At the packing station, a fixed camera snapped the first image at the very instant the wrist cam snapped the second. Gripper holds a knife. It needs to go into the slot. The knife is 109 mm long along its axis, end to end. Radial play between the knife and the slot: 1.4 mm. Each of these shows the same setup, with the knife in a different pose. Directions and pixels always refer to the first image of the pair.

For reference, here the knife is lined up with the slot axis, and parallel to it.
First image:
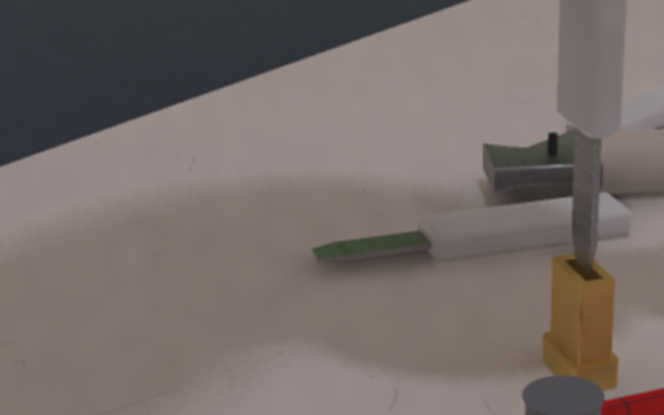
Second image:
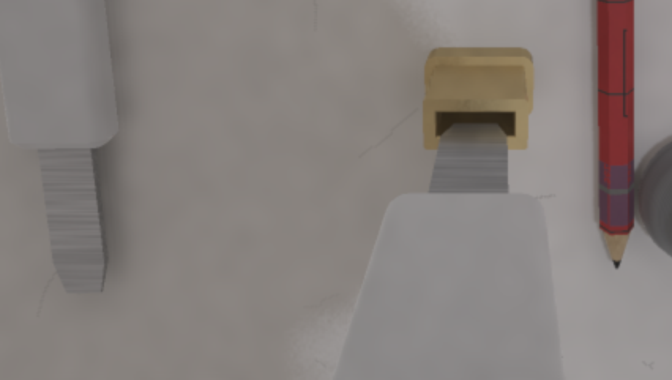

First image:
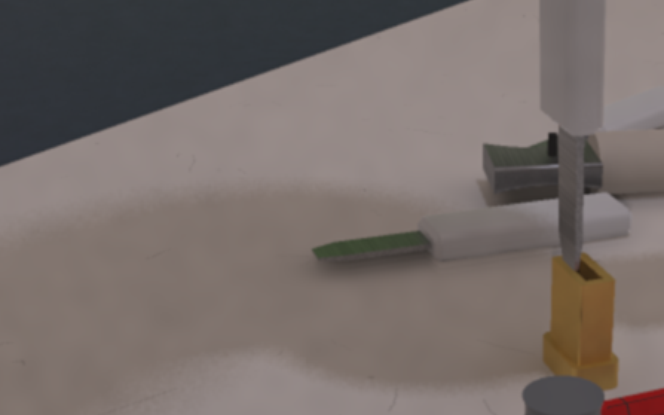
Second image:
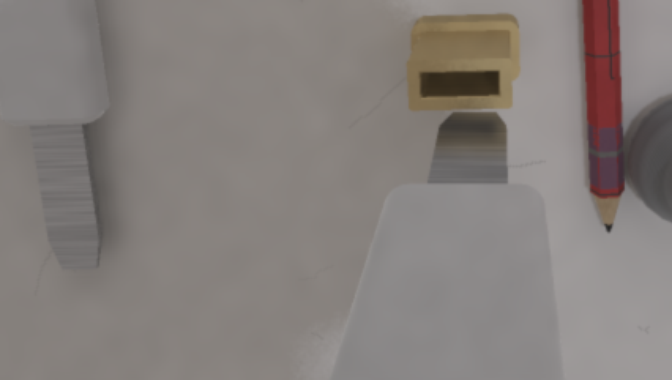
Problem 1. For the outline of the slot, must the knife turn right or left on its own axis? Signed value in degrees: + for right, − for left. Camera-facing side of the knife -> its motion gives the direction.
2
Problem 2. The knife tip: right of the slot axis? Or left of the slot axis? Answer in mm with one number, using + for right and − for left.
-3.4
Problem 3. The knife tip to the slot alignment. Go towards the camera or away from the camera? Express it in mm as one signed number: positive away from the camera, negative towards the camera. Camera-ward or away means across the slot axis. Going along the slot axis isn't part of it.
4.6
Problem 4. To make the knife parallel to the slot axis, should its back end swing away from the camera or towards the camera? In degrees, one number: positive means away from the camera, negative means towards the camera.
1
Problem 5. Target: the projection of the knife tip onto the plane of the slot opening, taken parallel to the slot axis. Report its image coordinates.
(569, 275)

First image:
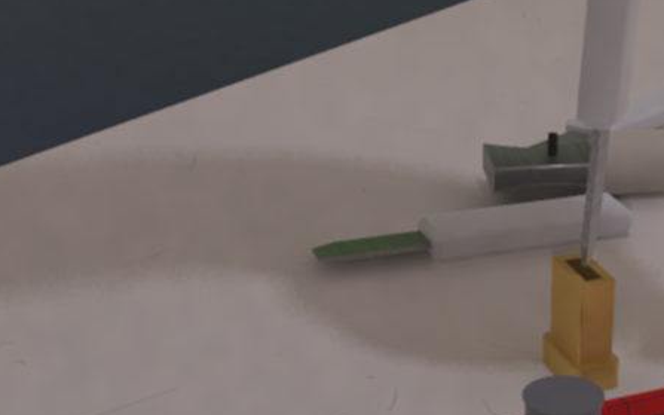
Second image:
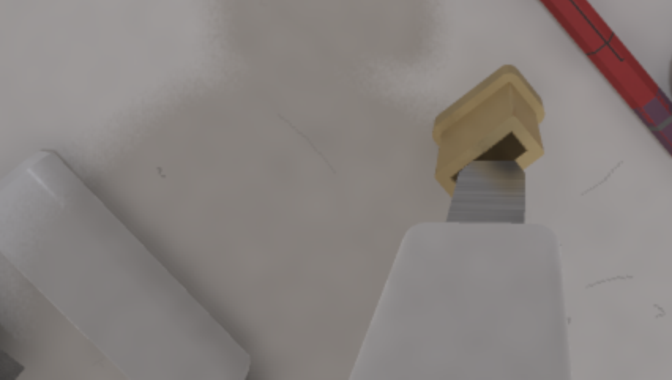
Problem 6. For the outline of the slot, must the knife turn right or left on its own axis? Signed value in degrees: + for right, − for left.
38
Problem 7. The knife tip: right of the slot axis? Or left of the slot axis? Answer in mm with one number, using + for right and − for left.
1.0
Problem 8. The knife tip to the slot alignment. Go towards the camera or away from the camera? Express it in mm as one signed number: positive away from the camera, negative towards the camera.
1.2
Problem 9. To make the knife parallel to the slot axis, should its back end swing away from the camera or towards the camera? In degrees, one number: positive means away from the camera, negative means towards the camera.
-3
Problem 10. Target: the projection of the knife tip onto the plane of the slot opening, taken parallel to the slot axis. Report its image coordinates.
(587, 270)

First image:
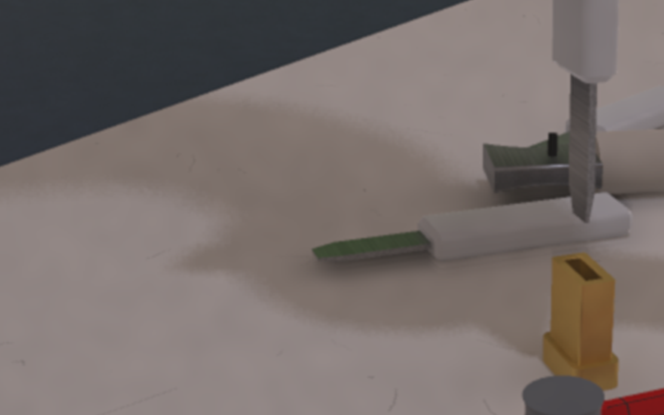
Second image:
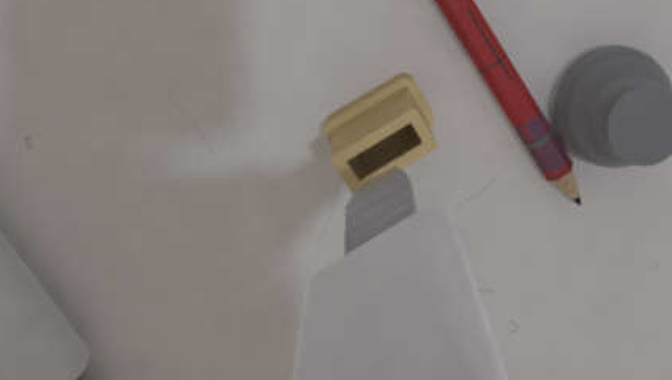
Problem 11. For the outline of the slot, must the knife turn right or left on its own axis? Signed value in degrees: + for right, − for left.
0
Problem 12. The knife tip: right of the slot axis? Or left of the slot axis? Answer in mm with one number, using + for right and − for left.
-1.1
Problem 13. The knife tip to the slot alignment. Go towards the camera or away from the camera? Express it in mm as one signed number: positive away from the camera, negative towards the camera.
-2.3
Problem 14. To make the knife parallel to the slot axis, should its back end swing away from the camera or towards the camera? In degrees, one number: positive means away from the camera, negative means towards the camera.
-1
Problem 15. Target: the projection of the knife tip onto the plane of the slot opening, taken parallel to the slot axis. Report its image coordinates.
(579, 264)
